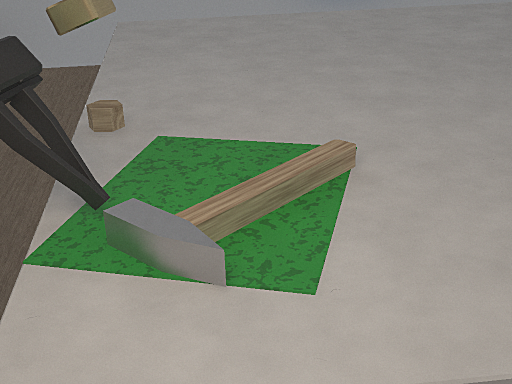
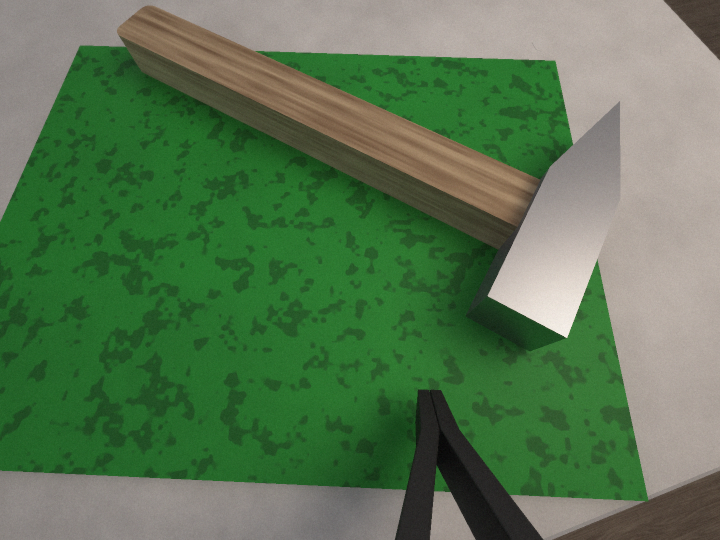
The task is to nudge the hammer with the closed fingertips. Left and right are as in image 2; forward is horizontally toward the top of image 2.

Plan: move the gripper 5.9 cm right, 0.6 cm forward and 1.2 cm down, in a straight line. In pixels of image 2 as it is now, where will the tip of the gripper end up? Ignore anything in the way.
[566, 392]

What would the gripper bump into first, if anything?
The table

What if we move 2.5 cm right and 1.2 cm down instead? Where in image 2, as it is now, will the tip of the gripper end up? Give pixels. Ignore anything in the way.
[484, 407]

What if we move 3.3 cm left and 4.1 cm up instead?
[330, 404]

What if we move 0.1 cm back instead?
[428, 409]
